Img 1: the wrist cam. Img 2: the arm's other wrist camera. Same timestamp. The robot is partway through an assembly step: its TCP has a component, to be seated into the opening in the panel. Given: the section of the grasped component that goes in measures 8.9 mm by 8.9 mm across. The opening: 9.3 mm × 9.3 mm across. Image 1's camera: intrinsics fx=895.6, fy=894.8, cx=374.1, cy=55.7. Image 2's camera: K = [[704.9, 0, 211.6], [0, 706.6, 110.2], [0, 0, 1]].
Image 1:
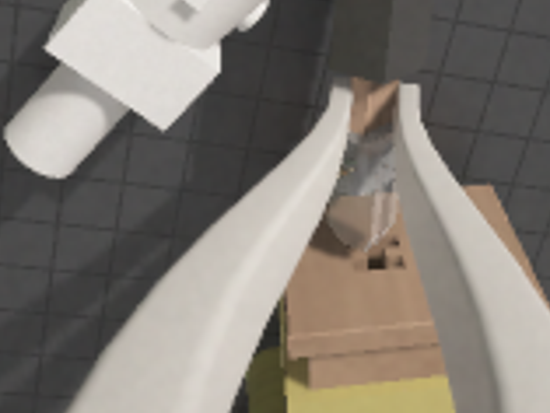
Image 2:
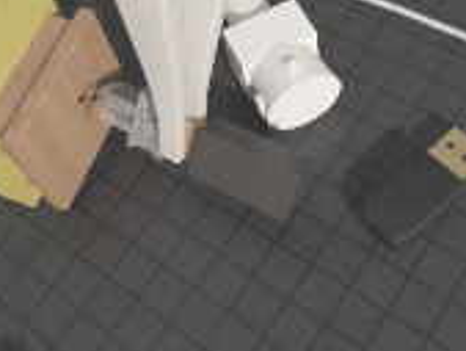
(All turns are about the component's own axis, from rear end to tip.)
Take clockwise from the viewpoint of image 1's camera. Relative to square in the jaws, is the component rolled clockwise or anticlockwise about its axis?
Clockwise

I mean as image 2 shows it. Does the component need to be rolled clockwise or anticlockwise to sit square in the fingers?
Anticlockwise
